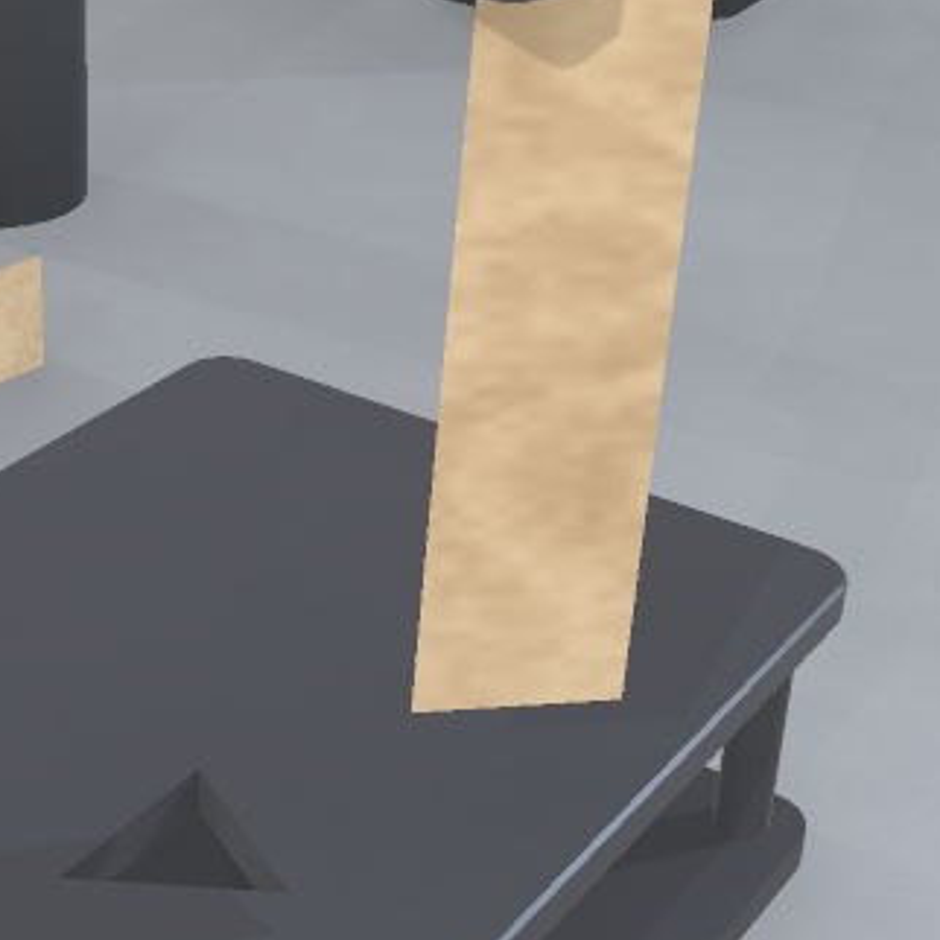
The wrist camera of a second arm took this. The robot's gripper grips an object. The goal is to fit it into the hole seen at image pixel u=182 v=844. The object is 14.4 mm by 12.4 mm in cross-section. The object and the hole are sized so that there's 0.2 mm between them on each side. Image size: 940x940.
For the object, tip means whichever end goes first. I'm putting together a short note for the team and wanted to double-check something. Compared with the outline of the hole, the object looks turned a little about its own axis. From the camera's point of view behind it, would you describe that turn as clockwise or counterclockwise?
Counterclockwise
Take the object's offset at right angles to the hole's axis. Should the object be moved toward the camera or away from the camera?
toward the camera
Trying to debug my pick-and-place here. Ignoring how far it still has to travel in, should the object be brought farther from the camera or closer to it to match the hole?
Closer
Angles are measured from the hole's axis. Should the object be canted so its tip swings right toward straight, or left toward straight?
Right
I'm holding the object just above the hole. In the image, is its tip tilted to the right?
No
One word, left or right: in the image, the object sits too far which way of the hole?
right
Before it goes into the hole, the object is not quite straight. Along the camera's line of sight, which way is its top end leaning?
Away from the camera
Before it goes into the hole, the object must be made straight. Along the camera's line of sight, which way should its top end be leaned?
Toward the camera
